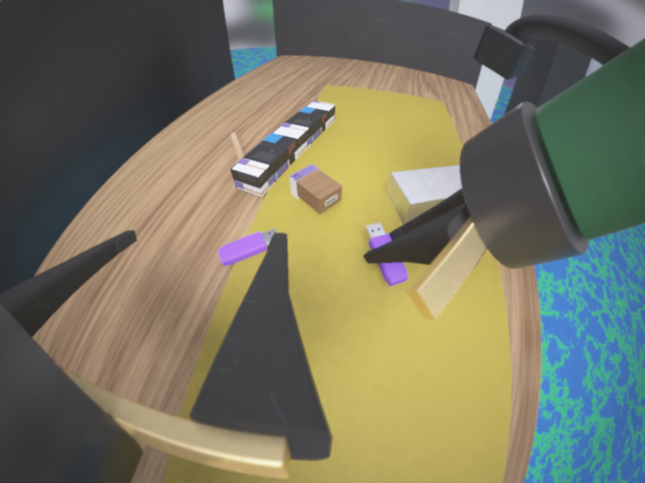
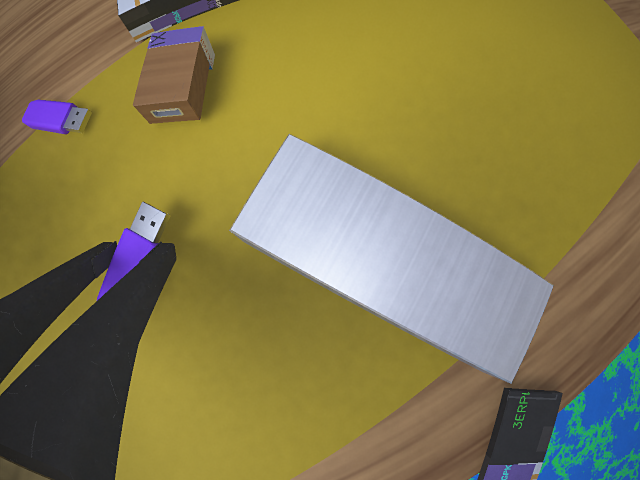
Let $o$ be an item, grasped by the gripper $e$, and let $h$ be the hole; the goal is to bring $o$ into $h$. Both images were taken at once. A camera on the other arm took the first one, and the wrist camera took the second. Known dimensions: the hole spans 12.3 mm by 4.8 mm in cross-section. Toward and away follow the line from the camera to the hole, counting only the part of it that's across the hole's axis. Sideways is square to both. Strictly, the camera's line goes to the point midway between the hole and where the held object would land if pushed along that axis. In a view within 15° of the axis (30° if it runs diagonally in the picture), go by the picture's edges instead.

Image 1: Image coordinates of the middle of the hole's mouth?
(331, 200)
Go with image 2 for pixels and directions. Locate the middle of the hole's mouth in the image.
(166, 112)
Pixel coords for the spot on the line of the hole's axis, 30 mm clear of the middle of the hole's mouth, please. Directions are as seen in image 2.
(156, 179)
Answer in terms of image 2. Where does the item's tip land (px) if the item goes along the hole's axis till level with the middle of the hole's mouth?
(171, 109)
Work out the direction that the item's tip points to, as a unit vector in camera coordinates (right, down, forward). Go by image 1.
[-0.29, -0.80, 0.53]
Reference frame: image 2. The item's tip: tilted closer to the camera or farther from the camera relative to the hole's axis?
Closer
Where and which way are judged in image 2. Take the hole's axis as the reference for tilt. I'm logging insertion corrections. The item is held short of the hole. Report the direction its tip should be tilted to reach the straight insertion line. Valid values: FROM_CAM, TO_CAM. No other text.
FROM_CAM
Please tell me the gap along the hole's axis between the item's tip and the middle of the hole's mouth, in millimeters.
42.4
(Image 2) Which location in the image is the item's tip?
(156, 208)
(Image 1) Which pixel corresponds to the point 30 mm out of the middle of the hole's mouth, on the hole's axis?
(357, 220)
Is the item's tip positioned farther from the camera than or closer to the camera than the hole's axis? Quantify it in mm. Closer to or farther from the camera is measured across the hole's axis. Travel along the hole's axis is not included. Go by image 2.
3.6 mm closer
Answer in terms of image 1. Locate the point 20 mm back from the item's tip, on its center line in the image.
(382, 247)
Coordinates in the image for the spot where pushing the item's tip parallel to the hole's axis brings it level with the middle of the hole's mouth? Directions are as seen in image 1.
(333, 196)
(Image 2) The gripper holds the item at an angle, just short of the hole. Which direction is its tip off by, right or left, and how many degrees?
Right, 20 degrees
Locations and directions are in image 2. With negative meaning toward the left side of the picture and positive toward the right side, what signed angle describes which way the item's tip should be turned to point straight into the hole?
-20°
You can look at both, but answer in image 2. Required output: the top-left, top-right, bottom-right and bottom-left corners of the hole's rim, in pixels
(152, 111), (178, 109), (181, 114), (156, 116)
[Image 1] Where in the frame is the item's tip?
(372, 225)
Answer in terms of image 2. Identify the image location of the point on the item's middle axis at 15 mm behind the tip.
(140, 243)
